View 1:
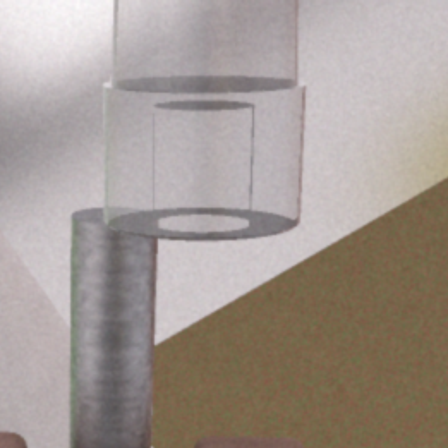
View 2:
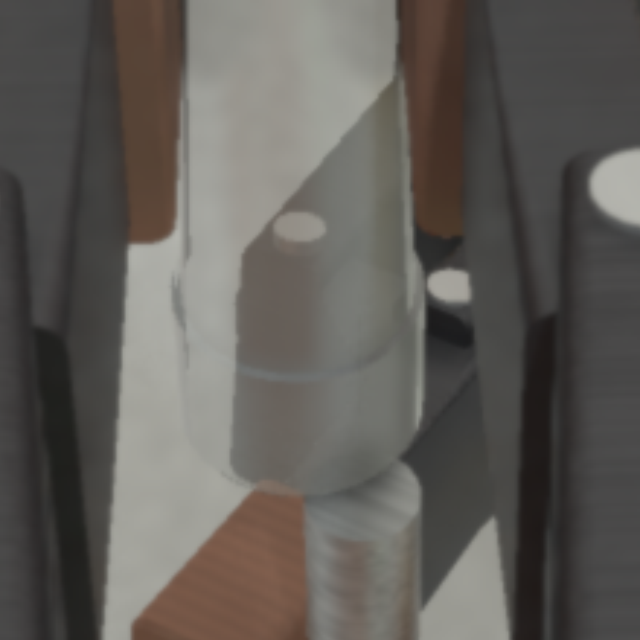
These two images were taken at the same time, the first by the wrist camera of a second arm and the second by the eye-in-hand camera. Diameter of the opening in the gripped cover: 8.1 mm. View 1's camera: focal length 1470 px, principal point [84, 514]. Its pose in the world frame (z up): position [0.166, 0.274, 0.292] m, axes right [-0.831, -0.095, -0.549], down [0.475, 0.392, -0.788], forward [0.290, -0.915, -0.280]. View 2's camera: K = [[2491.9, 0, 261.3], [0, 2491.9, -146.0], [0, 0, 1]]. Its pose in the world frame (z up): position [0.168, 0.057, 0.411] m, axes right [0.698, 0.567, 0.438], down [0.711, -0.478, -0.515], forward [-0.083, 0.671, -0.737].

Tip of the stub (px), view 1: [114, 215]
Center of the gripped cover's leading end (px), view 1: [201, 223]
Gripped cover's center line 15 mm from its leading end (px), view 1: [205, 32]
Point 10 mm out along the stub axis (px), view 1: [117, 95]
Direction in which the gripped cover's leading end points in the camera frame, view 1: [0.01, 0.93, 0.36]
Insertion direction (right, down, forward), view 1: [-0.01, 0.92, 0.39]
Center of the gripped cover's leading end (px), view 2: [300, 401]
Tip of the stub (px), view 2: [362, 494]
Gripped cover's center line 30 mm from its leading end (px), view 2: [291, 62]
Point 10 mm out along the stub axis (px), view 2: [361, 384]
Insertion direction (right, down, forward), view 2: [0.03, 0.83, 0.56]
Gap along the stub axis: 0 mm
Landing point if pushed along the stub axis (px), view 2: [300, 406]
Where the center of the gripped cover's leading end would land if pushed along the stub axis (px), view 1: [201, 229]
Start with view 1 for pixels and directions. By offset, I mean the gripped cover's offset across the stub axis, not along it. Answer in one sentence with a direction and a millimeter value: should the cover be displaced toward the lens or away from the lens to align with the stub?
It should be displaced 4 mm away from the lens.
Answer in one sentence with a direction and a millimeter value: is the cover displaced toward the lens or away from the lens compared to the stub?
It is displaced 4 mm toward the lens.
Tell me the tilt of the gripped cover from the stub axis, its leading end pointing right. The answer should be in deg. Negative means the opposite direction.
+1
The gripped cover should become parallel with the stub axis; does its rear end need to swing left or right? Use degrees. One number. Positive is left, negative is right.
-1
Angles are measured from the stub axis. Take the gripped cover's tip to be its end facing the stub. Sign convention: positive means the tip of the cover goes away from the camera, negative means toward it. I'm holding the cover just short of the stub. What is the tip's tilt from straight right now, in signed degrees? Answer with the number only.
-2
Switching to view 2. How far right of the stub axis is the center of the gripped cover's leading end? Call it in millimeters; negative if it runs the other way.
-4
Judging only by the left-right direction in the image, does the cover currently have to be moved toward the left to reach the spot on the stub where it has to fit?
No
